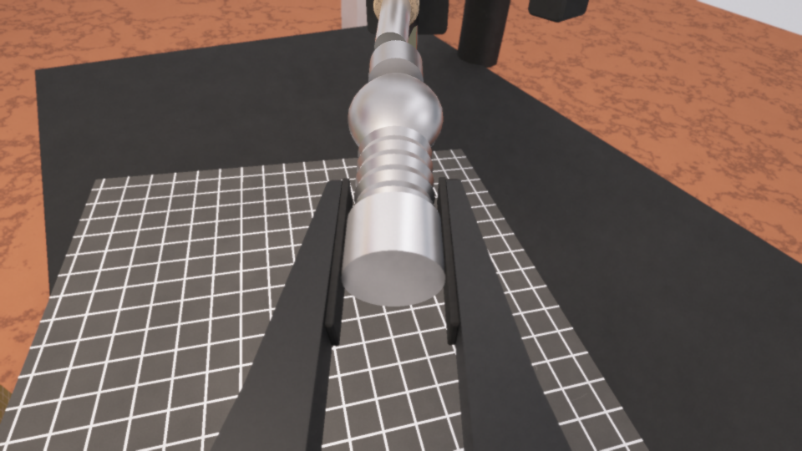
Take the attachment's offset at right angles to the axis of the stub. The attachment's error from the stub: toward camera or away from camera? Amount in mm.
Toward camera, 5.4 mm.
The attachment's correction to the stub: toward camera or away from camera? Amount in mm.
Away from camera, 5.4 mm.
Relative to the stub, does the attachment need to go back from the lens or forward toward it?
Back from the lens, 5.4 mm.
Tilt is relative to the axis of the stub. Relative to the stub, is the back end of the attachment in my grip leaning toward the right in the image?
Yes
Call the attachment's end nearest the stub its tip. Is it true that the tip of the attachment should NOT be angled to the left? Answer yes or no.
yes
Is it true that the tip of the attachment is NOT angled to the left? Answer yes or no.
no
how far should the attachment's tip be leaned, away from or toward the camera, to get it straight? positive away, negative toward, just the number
-4.2°
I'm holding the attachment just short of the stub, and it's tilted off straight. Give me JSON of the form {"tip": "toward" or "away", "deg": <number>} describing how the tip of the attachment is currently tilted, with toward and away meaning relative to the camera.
{"tip": "away", "deg": 4.2}
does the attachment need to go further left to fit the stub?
yes
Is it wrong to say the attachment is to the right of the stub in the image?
No
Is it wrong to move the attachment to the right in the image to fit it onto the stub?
Yes
